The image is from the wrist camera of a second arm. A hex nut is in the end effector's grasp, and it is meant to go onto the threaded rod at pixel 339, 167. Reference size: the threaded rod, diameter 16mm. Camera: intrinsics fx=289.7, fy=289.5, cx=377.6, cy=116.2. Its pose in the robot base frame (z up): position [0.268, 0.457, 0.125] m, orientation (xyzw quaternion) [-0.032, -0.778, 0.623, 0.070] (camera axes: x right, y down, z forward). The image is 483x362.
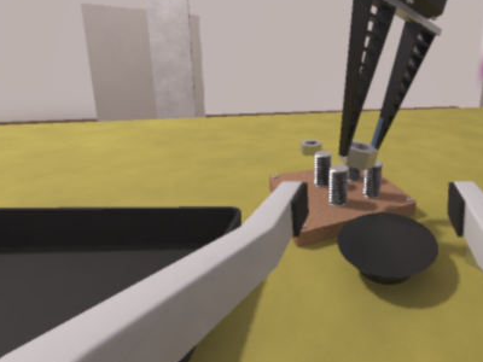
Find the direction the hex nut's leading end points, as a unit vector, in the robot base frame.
[0.19, 0.01, -0.98]

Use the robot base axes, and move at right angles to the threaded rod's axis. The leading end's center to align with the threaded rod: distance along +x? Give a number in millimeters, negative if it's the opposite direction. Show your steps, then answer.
Move right ≈ -13.2 mm, along [-1.00, 0.05, 0.00]
Move farther from the camera ≈ 9.2 mm, along [-0.05, -1.00, 0.00]
x: -13.2 × -1.0 + 9.2 × -0.05 = 12.7 mm
=> 12.7

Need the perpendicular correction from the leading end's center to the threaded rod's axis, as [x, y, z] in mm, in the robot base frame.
[12.7, -9.9, 0.0]

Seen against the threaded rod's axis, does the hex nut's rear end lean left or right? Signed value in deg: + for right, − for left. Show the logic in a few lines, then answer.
Leading end at (356, 162)
10 mm back along its center line: (359, 150)
If it were straight, that would be at (356, 150)
The difference has a component of 2.5 px right
At about 1.28 px/mm, that's 2.5 / 1.28 = 2.0 mm
Its rear end leans asin(2.0 / 10) = 12° that way, so its leading end points left
=> 12

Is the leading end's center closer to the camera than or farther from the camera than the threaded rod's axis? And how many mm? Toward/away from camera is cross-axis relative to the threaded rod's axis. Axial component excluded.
Unclear from this view: somewhere between 17.0 mm closer and 6.0 mm closer. I'd look again from closer, or from another side.
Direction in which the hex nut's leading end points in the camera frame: [-0.26, 0.95, 0.17]
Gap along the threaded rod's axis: 8.9 mm
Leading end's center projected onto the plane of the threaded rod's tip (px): (355, 173)
